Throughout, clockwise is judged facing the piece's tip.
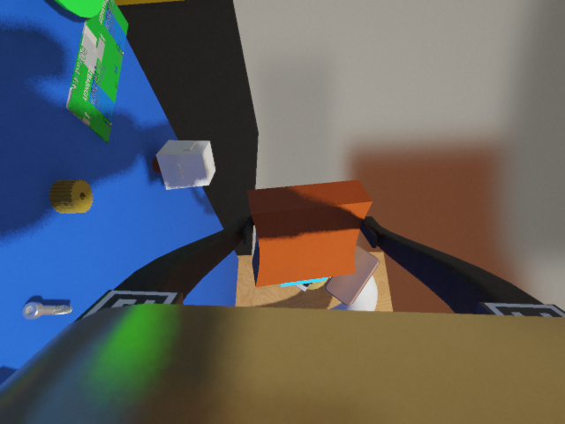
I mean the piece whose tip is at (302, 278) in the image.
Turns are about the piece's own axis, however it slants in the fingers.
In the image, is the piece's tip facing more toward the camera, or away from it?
Away
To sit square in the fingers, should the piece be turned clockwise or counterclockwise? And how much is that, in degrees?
Counterclockwise, 12°
